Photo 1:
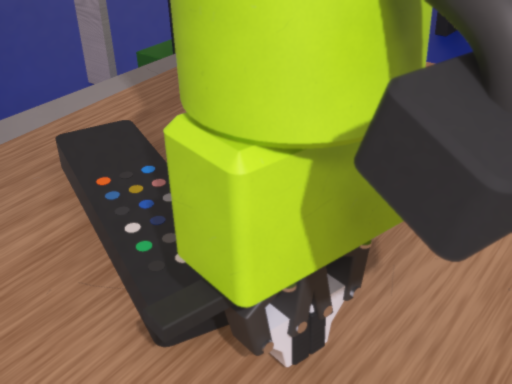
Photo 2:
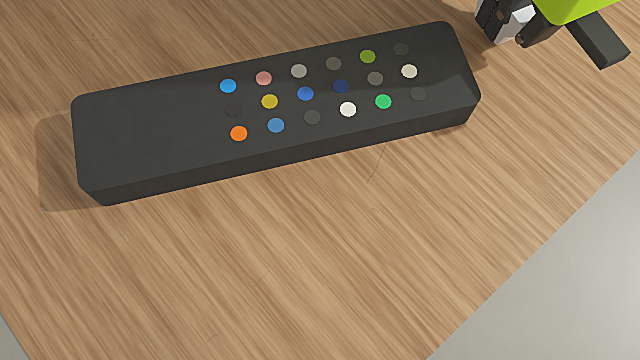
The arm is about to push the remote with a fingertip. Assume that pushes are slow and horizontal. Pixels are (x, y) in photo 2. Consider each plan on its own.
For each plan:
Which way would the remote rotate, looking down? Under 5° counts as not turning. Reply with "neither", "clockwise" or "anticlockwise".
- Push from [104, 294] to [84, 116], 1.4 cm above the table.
clockwise
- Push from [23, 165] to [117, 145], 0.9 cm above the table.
neither
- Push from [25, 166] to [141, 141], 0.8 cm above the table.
neither
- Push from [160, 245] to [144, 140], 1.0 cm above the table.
clockwise
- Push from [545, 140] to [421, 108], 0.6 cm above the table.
anticlockwise
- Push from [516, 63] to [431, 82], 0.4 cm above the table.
neither
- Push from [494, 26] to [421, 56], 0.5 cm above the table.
neither
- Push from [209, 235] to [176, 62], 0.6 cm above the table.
clockwise
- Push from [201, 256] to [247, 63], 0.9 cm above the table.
clockwise
